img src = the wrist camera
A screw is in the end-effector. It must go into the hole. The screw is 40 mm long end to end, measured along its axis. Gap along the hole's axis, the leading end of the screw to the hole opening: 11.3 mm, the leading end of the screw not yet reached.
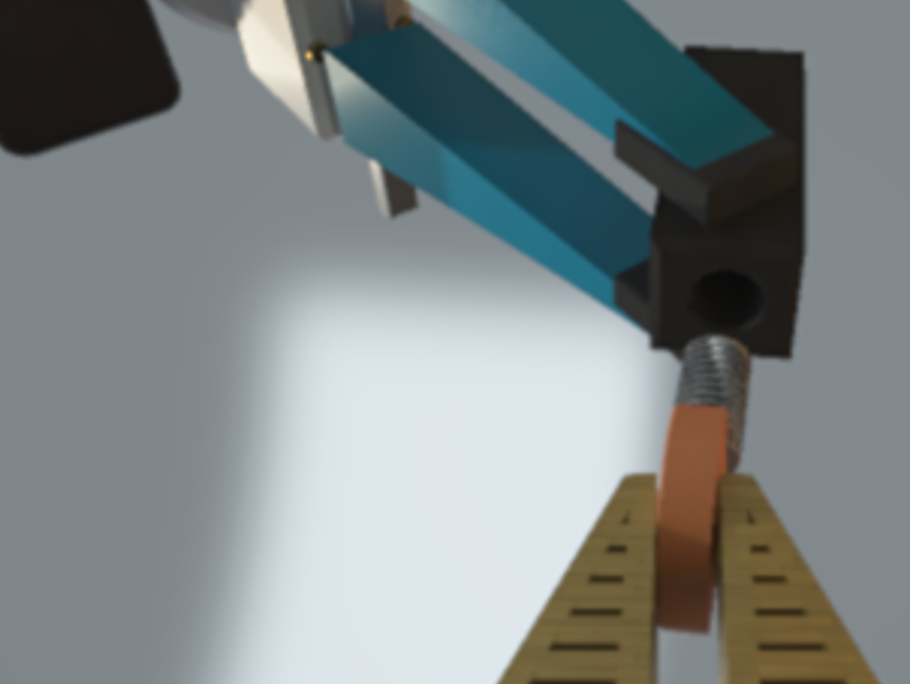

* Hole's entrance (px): [726, 301]
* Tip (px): [717, 360]
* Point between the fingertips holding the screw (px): [688, 520]
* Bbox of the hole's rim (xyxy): [690, 272, 763, 329]
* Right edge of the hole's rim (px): [763, 304]
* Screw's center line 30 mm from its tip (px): [692, 527]
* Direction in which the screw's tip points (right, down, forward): [0.12, -0.70, 0.70]
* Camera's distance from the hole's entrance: 14.8 cm
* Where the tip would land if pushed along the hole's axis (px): [722, 309]
